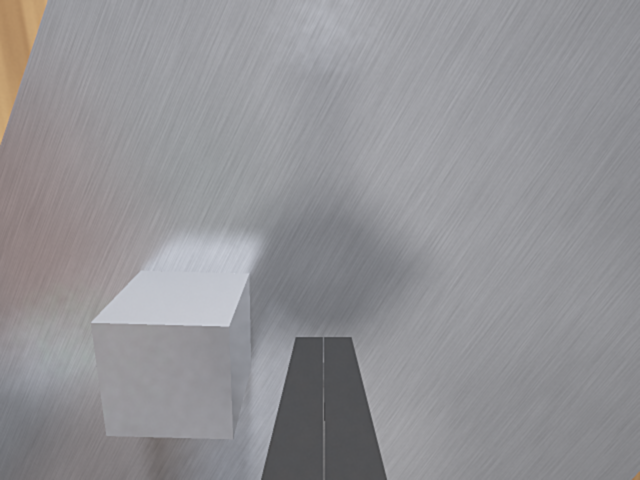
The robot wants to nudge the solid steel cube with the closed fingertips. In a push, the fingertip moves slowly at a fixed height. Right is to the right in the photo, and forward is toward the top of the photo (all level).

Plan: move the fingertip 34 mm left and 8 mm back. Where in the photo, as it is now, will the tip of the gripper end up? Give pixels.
(191, 381)

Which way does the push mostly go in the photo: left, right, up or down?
left

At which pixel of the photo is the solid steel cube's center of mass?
(183, 348)

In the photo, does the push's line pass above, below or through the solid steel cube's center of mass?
Below it

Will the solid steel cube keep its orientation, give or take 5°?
No.

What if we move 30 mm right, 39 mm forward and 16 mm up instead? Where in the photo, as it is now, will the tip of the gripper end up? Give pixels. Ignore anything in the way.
(479, 222)

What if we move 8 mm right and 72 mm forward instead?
(365, 41)

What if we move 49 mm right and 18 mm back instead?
(512, 414)
